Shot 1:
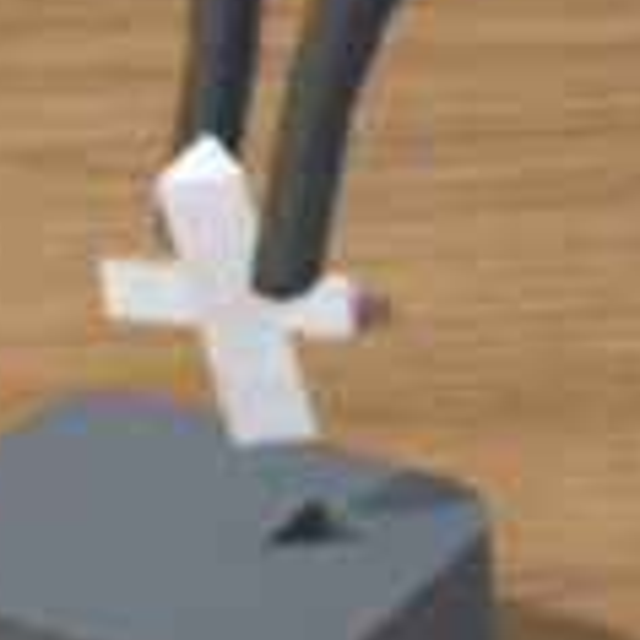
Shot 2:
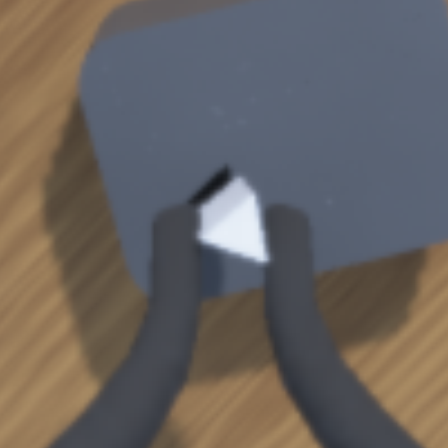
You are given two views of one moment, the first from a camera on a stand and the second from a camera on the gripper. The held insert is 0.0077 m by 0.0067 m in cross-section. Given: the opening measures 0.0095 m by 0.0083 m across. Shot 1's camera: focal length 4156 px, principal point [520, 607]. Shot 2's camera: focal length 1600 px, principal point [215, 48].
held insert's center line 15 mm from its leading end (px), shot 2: [233, 219]
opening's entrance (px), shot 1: [314, 527]
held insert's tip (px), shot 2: [227, 208]
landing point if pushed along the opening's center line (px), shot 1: [287, 532]
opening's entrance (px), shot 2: [217, 200]
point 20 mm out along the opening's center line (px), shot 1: [300, 343]
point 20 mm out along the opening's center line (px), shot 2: [217, 243]

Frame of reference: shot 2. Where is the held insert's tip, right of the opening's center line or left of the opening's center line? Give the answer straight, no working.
right

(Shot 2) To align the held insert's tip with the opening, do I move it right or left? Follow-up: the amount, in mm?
left, 1 mm
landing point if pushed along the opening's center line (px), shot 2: [227, 184]

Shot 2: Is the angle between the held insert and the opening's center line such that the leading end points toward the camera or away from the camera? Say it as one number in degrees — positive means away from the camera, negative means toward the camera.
11

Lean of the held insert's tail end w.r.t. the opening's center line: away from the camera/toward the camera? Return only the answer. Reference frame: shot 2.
toward
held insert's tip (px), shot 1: [279, 425]

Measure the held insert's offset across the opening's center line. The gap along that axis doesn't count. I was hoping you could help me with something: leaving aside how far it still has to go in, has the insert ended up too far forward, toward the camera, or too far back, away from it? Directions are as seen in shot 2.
forward
